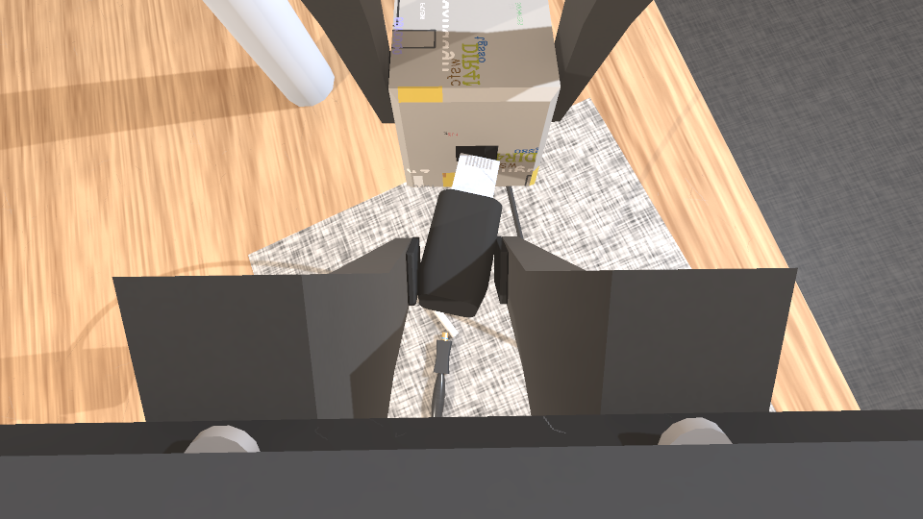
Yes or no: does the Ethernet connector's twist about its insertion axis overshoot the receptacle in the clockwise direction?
Yes
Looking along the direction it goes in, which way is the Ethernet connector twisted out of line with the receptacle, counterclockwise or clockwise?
It's twisted 5° clockwise out of line.
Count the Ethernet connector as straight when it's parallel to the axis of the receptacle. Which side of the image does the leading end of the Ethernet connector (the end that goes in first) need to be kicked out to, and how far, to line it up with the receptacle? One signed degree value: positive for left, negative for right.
12°
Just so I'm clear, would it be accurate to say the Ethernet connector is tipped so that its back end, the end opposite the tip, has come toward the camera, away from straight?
Yes
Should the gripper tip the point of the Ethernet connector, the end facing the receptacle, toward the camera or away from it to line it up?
Toward the camera
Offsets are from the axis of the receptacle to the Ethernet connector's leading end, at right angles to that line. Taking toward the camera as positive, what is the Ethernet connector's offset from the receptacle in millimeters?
-1.8 mm
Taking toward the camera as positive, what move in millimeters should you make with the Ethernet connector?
1.8 mm
